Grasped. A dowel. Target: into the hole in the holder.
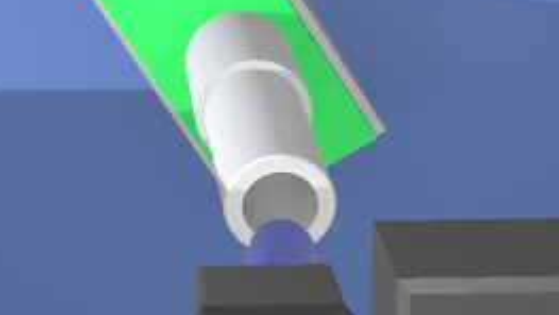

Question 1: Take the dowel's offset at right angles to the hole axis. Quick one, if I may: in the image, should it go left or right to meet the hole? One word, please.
right
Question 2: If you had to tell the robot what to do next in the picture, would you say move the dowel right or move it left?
I'd say move it right.
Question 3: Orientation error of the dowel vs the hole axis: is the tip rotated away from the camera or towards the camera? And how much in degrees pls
away, 22 degrees
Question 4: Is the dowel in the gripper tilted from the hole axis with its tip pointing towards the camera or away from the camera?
away
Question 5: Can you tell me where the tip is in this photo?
(282, 253)
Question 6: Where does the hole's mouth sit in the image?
(280, 206)
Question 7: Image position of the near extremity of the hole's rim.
(271, 173)
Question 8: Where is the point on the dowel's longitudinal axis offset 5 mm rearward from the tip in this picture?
(281, 259)
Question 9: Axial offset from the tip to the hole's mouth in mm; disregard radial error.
15.0 mm
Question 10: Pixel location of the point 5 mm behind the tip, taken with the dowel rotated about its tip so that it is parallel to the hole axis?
(286, 270)
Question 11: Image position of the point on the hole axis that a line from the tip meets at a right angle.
(293, 253)
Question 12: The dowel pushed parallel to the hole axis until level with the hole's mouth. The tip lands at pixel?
(269, 206)
